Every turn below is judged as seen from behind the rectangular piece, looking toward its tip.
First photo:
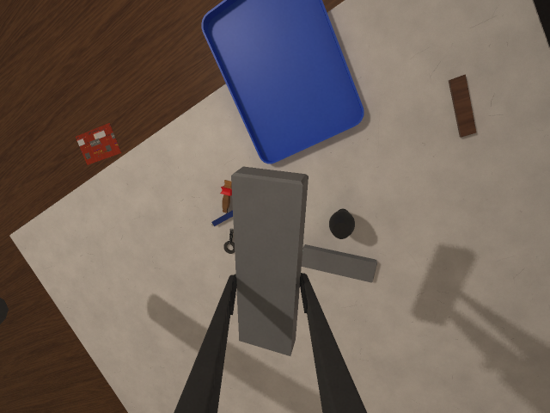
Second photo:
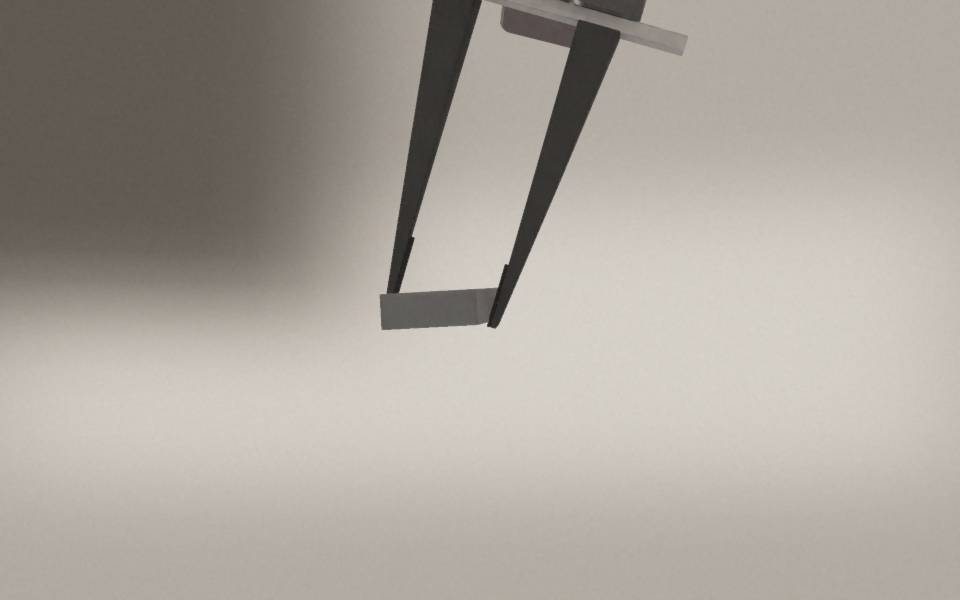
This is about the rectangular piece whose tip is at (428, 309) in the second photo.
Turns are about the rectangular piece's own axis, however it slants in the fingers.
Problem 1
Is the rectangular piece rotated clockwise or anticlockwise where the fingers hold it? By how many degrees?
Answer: Clockwise, 19 degrees
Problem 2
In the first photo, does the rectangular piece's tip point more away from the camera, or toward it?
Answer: Away
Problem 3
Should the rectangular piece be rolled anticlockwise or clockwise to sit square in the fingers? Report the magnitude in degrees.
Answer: Anticlockwise, 19 degrees
